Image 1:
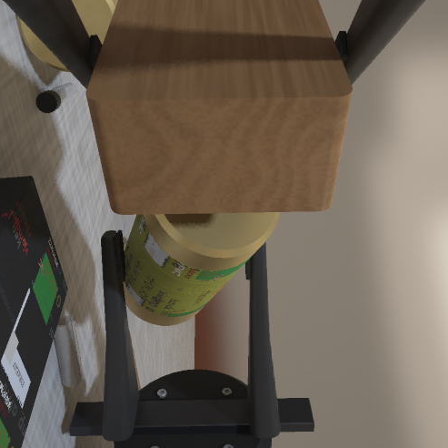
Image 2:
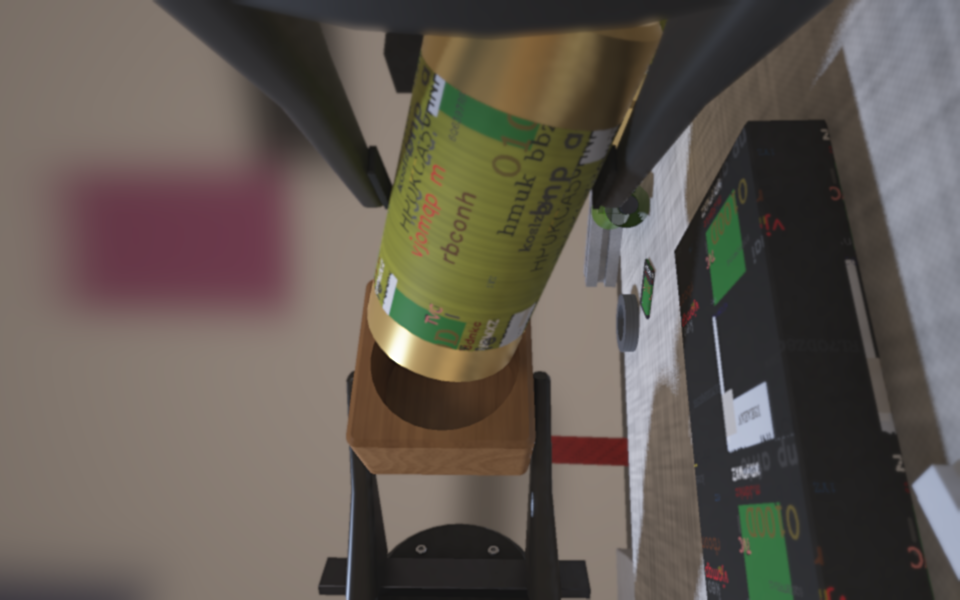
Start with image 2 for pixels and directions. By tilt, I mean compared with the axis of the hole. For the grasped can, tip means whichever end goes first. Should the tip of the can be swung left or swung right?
It should be swung right.
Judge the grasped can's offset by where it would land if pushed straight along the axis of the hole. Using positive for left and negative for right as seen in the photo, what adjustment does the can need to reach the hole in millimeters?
+1 mm
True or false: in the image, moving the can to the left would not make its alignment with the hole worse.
True
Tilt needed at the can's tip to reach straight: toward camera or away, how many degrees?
Away, 16°
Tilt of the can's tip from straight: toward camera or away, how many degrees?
Toward, 16°
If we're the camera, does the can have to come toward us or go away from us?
toward us
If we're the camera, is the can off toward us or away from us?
away from us
